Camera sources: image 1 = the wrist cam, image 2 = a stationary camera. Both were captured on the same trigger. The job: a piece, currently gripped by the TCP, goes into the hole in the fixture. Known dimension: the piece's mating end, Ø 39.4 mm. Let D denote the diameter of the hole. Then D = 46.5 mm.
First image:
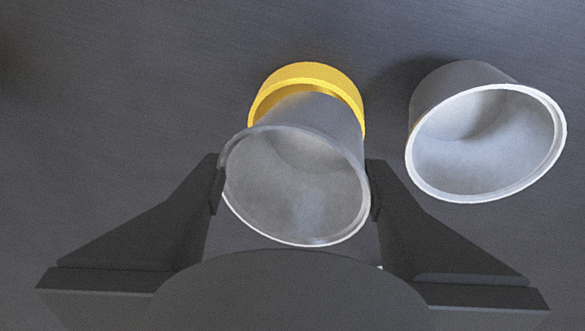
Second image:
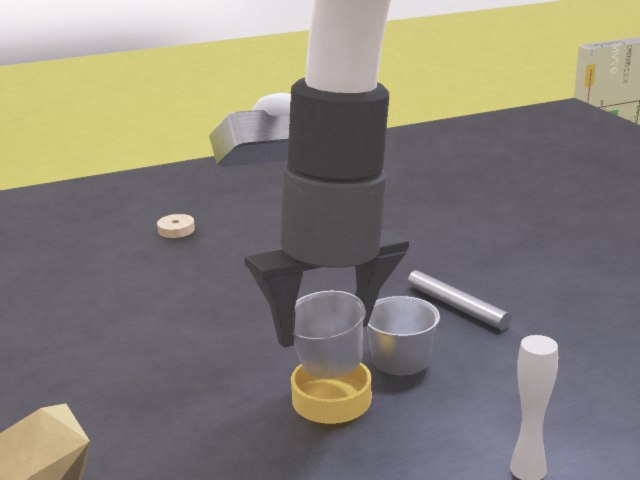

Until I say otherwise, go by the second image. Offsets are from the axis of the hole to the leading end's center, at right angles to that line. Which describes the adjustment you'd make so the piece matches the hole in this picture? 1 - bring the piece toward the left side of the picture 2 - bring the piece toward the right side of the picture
1
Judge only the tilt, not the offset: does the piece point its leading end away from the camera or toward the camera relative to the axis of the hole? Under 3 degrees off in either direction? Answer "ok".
Away
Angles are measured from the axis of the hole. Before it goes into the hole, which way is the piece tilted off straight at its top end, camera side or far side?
Camera side
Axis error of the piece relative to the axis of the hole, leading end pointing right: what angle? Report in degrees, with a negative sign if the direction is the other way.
6
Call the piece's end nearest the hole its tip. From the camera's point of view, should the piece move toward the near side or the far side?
Toward the near side.
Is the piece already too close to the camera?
No
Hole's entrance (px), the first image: (304, 133)
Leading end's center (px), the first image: (313, 136)
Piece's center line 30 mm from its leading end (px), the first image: (293, 184)
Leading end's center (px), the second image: (331, 358)
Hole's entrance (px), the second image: (331, 377)
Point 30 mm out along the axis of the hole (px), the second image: (329, 336)
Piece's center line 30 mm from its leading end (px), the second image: (325, 320)
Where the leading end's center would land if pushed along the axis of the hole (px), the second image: (332, 371)
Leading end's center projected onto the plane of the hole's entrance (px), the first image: (315, 123)
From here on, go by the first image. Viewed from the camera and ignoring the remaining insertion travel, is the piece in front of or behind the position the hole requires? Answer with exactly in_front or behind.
in_front
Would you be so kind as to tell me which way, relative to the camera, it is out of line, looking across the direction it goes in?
Toward the camera
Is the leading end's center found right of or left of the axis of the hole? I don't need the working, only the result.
Right
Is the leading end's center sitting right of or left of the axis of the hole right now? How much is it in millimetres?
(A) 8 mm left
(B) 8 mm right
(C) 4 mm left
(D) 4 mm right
D
